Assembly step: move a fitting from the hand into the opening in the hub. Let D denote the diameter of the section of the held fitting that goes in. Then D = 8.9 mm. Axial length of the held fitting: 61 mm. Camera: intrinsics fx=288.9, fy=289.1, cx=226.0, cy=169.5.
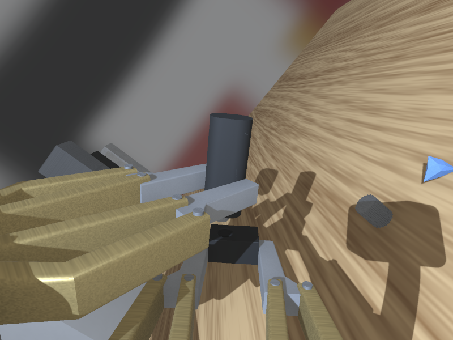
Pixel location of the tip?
(221, 218)
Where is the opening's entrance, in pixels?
(224, 232)
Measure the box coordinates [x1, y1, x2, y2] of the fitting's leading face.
[214, 215, 228, 222]
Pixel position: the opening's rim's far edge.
(224, 228)
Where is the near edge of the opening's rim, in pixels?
(224, 236)
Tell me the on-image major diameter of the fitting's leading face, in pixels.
14
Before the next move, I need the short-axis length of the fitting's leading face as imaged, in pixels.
7
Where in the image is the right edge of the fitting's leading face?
(228, 219)
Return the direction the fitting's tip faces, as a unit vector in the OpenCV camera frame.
[-0.10, 0.94, 0.34]
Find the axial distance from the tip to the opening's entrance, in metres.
0.011
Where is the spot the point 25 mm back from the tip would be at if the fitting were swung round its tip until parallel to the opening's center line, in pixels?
(222, 180)
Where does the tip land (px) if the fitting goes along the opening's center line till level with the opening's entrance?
(220, 234)
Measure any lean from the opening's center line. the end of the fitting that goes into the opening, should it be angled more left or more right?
right
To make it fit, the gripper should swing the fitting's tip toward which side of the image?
Right
